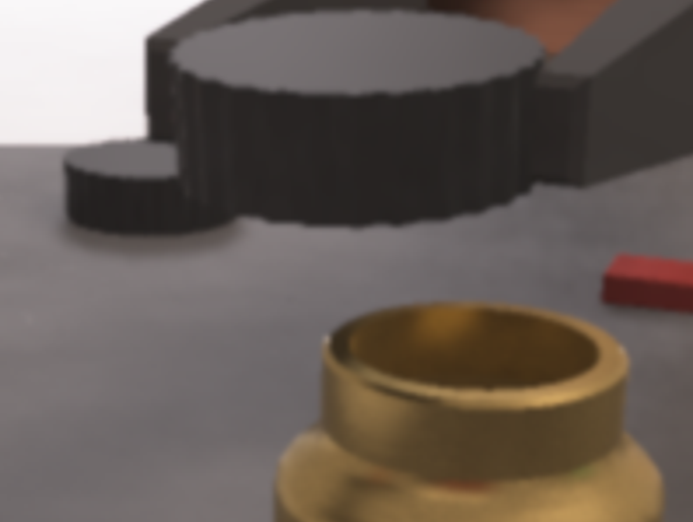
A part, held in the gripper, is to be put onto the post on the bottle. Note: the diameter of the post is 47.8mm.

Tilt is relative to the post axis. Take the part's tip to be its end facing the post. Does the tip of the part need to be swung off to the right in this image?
No.
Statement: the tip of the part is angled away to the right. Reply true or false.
true
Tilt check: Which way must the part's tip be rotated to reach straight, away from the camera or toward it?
The tip must be rotated 3° toward the camera.
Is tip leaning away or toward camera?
away
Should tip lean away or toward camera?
toward
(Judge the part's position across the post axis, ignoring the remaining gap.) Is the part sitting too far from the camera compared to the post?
No
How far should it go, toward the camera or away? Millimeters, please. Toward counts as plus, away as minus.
-6.9 mm
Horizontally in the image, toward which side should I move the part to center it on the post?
The right.
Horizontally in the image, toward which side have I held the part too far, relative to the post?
The left.
